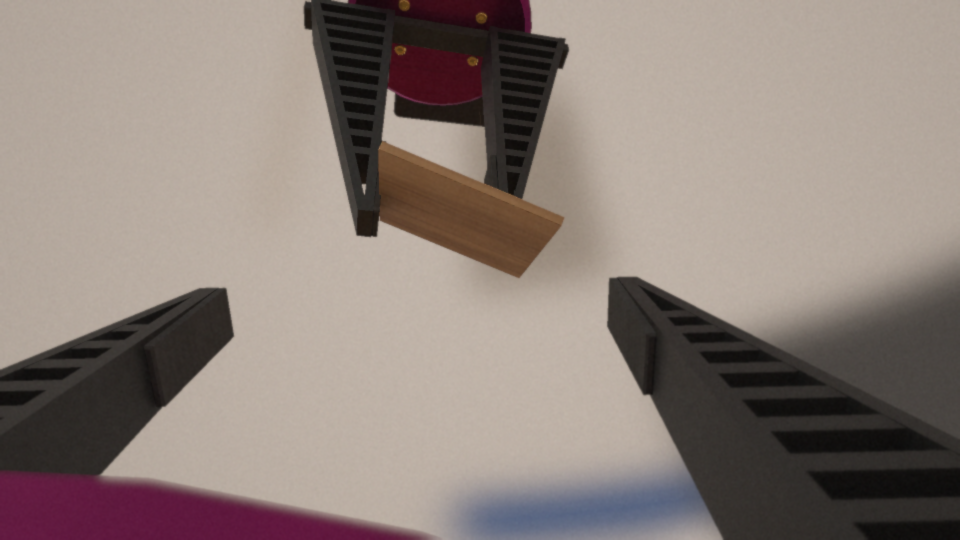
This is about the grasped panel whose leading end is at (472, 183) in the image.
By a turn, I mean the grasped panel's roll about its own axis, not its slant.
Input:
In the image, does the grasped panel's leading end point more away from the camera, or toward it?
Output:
Toward
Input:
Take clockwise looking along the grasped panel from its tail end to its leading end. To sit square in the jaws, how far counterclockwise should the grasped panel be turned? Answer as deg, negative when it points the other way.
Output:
-18
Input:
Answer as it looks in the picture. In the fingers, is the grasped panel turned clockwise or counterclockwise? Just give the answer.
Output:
Clockwise
